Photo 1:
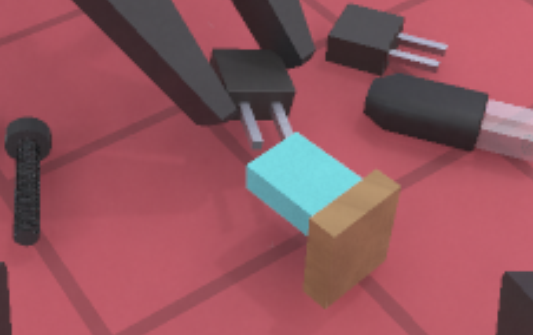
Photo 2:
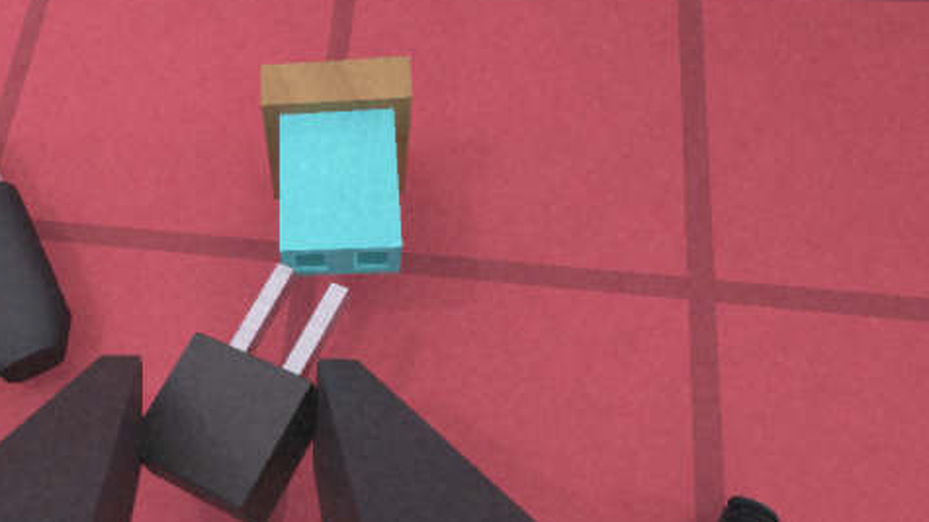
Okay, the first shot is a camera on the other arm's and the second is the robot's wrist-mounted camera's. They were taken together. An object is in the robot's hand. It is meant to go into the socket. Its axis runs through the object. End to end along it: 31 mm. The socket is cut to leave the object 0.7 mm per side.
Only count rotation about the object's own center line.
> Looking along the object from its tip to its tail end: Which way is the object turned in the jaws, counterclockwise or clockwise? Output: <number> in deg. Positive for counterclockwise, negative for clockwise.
-20
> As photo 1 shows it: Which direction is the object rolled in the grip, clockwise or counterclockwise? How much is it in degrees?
clockwise, 20°
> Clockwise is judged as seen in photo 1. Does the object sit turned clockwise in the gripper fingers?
yes
